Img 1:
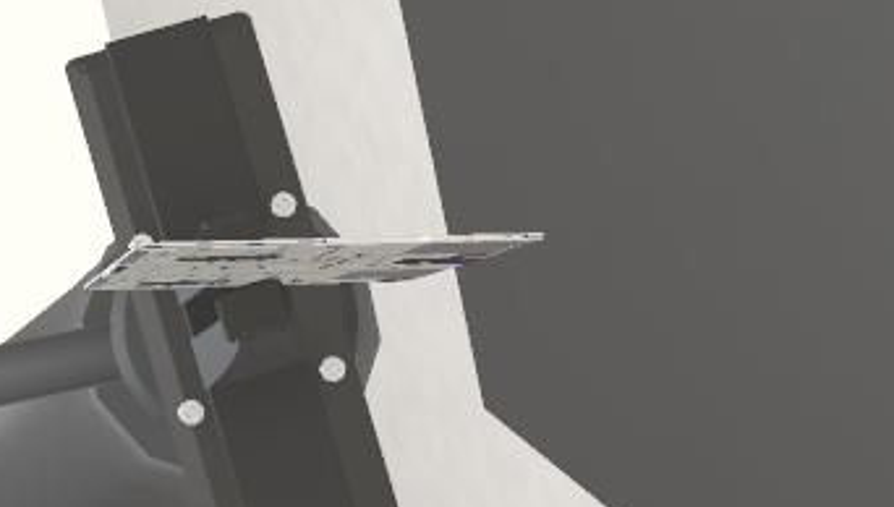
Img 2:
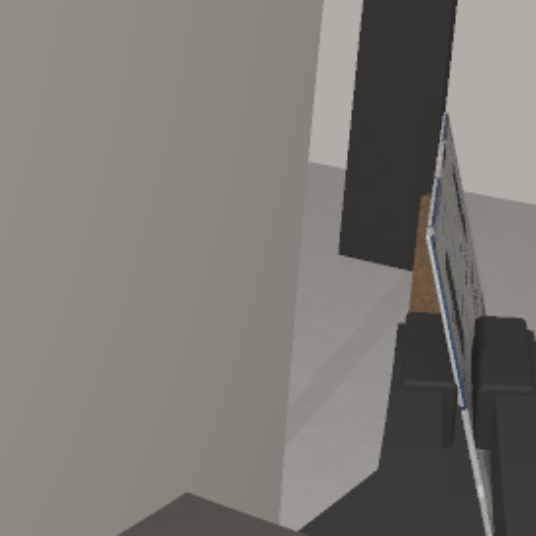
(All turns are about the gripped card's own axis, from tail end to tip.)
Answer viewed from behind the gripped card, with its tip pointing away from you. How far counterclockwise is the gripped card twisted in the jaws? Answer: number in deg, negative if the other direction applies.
+14.5

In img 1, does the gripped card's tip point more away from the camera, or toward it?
Toward

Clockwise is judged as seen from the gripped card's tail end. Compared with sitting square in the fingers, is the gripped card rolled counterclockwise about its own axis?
Yes
